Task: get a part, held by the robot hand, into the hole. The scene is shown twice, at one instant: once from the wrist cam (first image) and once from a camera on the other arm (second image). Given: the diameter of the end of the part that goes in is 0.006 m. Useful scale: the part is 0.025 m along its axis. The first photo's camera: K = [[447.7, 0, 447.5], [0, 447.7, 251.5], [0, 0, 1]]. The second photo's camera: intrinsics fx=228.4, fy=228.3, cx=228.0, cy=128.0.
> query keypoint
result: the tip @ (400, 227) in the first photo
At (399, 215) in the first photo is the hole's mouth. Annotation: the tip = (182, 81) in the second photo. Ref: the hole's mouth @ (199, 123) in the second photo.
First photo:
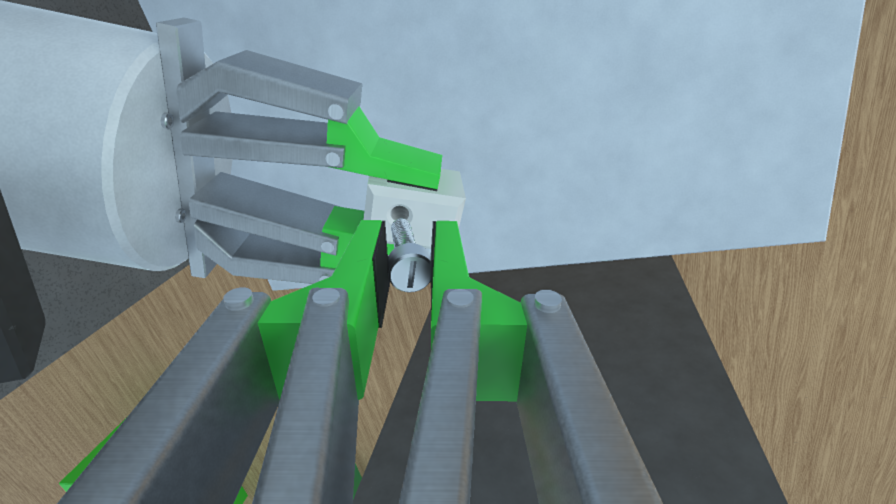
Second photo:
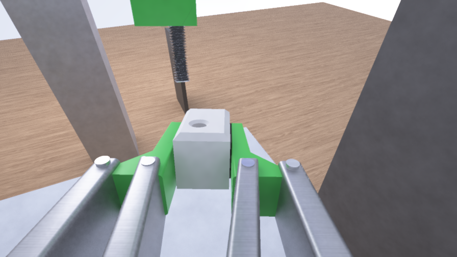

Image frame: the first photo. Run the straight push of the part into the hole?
No. Tilt the part's back end 6.9° left and 3.2° to the far side, pivoting on its tip. Shift the part 6 mm to the far side. Then guide it straight in.
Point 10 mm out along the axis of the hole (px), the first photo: (399, 231)
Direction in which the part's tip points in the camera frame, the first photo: [-0.19, -0.50, 0.84]
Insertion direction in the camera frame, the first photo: [-0.07, -0.55, 0.83]
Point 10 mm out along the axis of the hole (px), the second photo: (198, 100)
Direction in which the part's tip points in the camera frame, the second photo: [0.05, 0.95, 0.30]
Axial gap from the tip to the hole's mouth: 17 mm
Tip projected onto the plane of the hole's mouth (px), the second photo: (185, 123)
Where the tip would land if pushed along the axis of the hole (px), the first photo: (401, 200)
